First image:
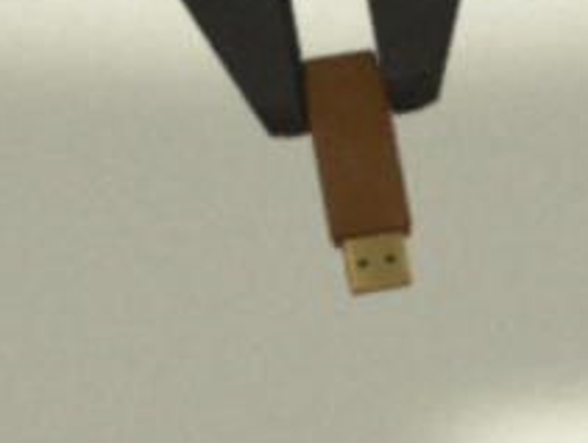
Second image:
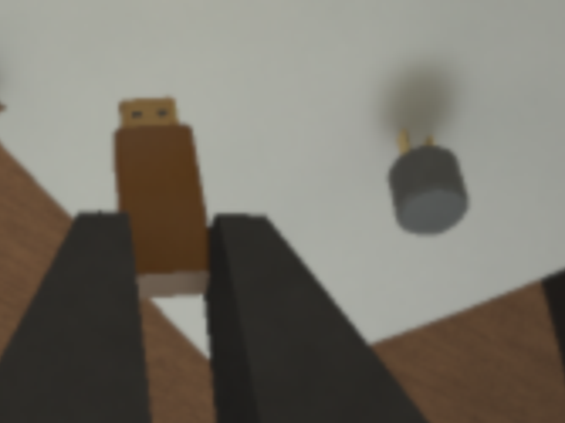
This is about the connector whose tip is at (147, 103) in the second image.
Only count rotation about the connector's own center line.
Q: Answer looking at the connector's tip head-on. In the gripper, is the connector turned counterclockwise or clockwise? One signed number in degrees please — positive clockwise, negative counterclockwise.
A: 7.2
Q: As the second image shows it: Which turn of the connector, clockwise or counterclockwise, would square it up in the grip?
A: clockwise
